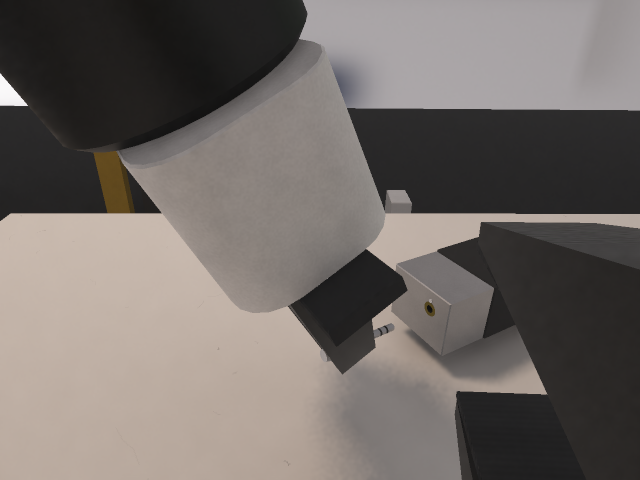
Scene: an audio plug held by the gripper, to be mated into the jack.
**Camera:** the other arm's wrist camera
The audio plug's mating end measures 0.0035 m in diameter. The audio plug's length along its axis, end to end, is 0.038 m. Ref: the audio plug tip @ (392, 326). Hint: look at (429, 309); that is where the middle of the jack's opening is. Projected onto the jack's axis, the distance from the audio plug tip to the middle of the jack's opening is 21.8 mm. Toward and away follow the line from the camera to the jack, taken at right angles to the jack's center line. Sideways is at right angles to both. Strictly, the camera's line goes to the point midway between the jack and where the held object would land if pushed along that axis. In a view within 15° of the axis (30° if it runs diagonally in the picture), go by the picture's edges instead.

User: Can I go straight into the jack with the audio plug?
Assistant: No. Tilt the audio plug's back end 5° to the far side, pivoting on its leading end. Move the audio plug 1 mm toward the top of the picture and 1 mm to the near side. Then slide it straight in.
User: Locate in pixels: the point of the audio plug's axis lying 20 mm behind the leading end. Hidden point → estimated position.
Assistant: (358, 341)
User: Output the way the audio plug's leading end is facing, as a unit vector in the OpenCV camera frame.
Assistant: [0.83, -0.22, 0.52]
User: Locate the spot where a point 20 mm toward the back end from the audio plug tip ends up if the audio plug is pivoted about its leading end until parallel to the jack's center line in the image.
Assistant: (355, 340)
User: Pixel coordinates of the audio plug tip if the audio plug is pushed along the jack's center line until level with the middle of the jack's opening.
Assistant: (429, 312)
